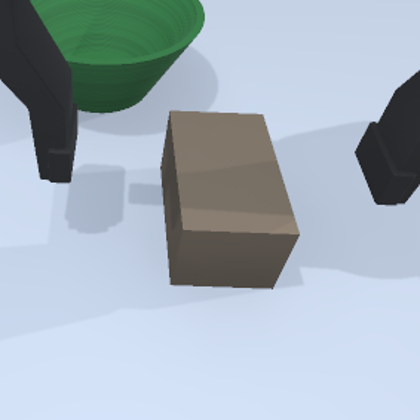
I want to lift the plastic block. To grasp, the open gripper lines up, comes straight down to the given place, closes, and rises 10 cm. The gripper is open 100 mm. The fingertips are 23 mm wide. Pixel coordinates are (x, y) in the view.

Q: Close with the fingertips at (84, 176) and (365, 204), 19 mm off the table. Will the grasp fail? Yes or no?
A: No
